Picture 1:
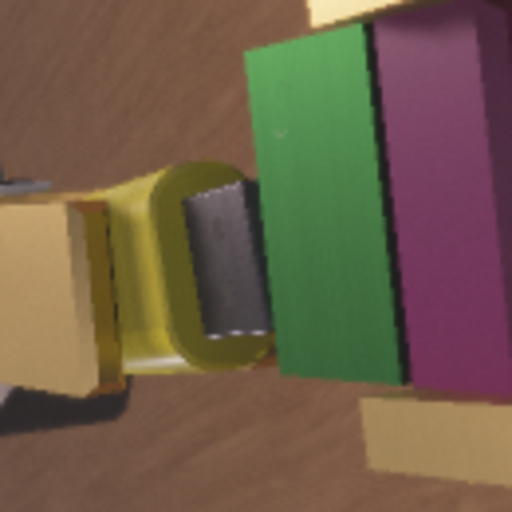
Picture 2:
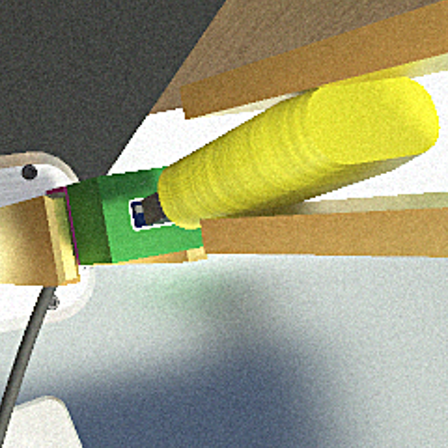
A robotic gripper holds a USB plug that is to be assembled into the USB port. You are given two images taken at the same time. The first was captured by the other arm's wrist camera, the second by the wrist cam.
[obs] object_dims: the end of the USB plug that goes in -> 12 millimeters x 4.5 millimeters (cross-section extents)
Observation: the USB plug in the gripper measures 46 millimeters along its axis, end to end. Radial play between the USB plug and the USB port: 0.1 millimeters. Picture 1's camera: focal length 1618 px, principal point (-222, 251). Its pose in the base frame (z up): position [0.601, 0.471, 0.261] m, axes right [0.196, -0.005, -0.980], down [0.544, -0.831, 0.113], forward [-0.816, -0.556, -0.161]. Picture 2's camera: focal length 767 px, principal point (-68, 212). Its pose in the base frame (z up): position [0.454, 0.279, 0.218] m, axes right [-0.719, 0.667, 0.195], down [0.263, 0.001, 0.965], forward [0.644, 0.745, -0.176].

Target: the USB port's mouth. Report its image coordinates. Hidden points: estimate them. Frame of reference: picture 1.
(354, 202)

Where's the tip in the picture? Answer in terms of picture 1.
(281, 252)

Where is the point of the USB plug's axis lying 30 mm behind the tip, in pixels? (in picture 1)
(136, 279)

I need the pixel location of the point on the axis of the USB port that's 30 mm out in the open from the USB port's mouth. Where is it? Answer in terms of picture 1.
(143, 219)

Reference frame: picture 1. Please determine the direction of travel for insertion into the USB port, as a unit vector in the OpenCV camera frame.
[0.29, -0.02, -0.96]

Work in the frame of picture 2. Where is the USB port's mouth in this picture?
(162, 210)

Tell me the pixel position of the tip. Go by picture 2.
(176, 208)

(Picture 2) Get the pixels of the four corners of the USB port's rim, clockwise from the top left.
(129, 202), (189, 192), (194, 218), (134, 228)

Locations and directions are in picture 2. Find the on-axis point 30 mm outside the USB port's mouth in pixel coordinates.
(278, 191)

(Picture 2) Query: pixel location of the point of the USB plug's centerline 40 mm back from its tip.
(336, 136)

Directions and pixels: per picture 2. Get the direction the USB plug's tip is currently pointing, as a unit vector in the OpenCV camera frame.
[-0.15, 0.20, 0.97]

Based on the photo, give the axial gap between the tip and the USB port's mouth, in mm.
9.6 mm

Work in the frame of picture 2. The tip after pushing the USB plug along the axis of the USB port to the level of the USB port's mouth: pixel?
(145, 212)

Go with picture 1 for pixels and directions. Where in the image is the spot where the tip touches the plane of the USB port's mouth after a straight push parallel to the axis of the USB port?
(360, 249)

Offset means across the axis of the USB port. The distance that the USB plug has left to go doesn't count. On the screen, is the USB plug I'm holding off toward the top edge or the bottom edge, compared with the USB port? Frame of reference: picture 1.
bottom

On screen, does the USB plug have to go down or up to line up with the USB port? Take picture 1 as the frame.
Up

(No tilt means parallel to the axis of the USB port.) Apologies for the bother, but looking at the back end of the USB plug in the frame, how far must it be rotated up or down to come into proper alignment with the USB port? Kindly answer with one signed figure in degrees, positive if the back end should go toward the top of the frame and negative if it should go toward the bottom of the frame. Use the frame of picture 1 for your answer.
+4°

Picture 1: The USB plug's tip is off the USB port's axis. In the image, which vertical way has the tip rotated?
Up

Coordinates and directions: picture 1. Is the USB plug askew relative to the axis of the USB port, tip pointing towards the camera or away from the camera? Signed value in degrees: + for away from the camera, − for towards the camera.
-8

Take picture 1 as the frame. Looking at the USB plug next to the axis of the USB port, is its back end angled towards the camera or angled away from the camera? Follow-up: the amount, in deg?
Away, 8°

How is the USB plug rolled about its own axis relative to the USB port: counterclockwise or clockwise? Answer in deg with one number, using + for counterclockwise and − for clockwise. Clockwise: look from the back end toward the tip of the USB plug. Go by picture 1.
-1
